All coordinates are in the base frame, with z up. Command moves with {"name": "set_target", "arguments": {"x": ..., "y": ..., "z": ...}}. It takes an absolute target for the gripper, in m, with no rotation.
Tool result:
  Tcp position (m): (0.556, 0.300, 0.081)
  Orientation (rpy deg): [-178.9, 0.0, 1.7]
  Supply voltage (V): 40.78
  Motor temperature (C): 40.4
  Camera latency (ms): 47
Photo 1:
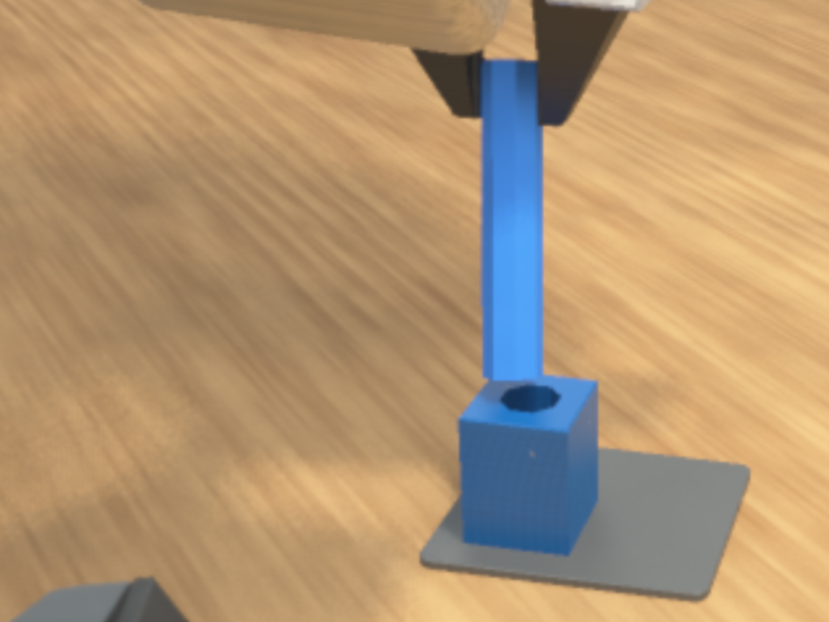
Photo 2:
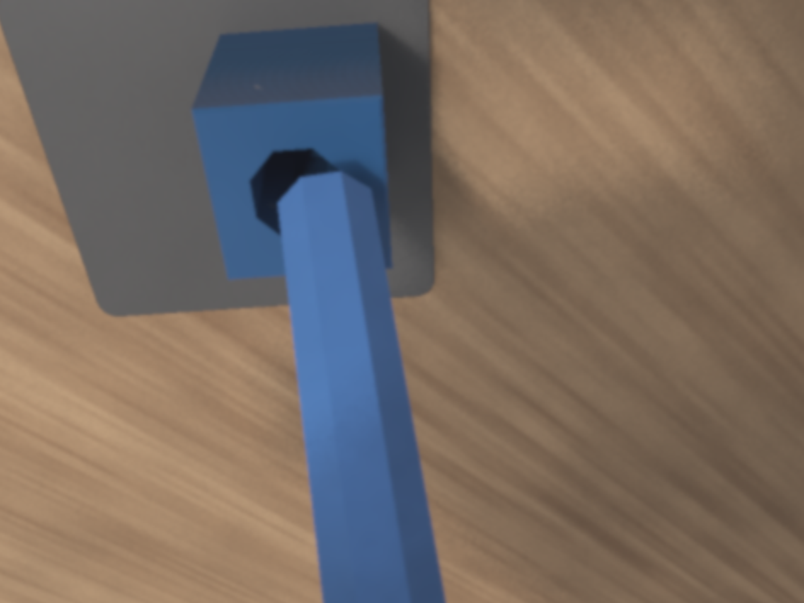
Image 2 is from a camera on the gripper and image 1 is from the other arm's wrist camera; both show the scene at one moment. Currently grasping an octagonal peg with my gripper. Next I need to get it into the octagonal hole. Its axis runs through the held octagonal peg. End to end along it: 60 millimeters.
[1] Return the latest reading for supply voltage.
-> 40.78 V

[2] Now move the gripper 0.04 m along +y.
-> {"name": "set_target", "arguments": {"x": 0.556, "y": 0.340, "z": 0.081}}

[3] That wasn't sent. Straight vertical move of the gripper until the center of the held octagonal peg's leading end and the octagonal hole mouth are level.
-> {"name": "set_target", "arguments": {"x": 0.556, "y": 0.300, "z": 0.077}}
